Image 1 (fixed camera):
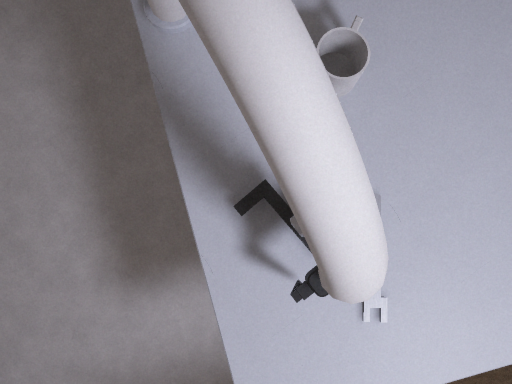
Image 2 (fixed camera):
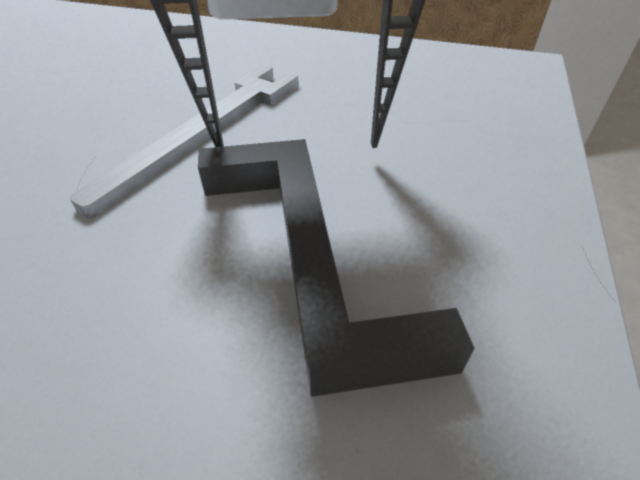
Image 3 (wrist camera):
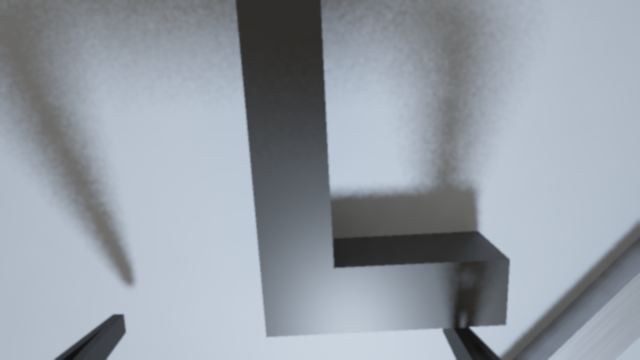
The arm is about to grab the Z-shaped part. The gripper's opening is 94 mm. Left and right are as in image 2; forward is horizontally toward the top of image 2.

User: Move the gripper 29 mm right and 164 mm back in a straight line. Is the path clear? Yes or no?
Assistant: No
